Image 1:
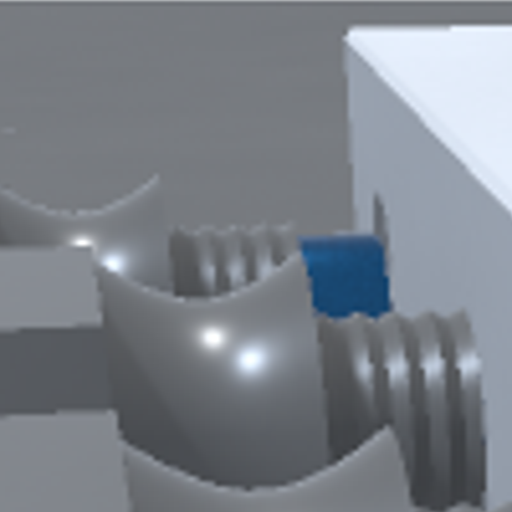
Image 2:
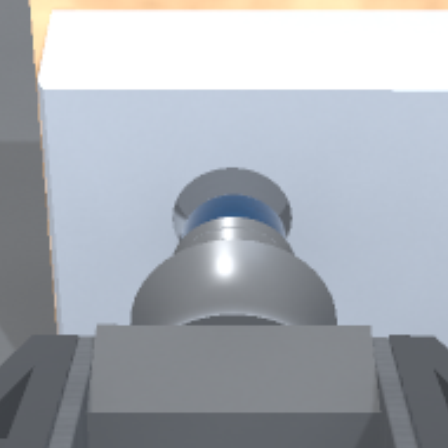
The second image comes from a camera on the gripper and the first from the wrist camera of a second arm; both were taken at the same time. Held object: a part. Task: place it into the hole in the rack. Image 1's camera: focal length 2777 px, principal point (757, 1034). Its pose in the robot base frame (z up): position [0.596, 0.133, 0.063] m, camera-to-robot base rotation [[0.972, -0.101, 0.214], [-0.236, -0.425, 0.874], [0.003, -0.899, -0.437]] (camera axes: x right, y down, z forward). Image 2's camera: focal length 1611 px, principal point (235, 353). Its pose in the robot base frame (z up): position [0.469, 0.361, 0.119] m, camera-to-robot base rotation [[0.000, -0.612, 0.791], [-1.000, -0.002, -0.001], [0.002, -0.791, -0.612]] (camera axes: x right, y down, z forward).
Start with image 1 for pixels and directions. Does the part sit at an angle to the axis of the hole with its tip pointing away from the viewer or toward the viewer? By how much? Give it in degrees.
0 degrees
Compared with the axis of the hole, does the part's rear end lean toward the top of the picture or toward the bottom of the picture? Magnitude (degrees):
0 degrees
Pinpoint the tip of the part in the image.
(383, 308)
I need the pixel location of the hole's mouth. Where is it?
(383, 279)
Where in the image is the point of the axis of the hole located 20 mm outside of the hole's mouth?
(129, 290)
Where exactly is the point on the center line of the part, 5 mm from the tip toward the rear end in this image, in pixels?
(321, 311)
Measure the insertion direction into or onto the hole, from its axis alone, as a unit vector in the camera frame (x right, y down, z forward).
[0.97, -0.10, 0.21]
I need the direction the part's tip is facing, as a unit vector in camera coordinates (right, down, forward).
[0.97, -0.10, 0.21]
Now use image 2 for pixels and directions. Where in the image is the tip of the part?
(233, 236)
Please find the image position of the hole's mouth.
(232, 219)
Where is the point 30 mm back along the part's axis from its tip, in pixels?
(233, 405)
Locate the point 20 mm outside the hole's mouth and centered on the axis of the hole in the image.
(231, 325)
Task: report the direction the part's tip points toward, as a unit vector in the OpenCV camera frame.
[0.00, -0.61, 0.79]
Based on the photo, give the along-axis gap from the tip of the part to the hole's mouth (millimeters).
0.1 mm
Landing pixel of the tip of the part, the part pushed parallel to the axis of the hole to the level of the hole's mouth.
(233, 235)
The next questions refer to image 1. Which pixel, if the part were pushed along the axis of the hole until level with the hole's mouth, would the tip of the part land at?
(385, 308)
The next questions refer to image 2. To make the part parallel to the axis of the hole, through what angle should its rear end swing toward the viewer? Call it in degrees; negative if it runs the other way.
0
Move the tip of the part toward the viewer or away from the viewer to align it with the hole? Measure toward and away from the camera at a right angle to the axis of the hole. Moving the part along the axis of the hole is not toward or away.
toward
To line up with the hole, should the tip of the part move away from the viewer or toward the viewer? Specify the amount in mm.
toward, 2.2 mm
